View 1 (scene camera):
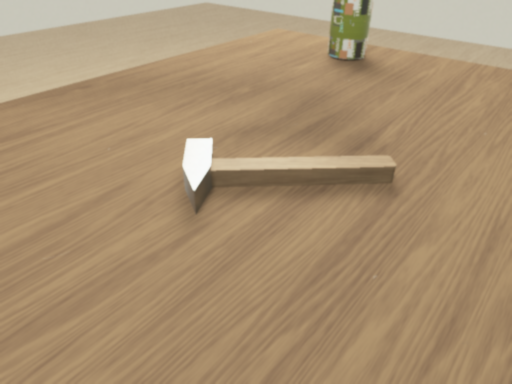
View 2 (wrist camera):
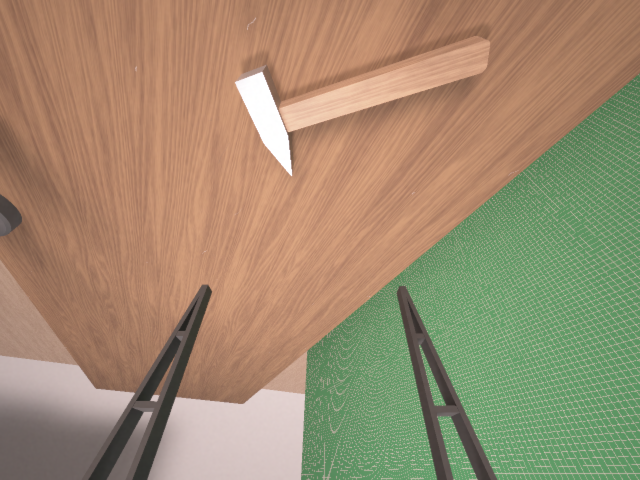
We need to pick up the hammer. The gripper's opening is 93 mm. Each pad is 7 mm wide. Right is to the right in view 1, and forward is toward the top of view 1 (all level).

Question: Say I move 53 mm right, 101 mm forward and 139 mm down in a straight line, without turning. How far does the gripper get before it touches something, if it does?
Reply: All the way
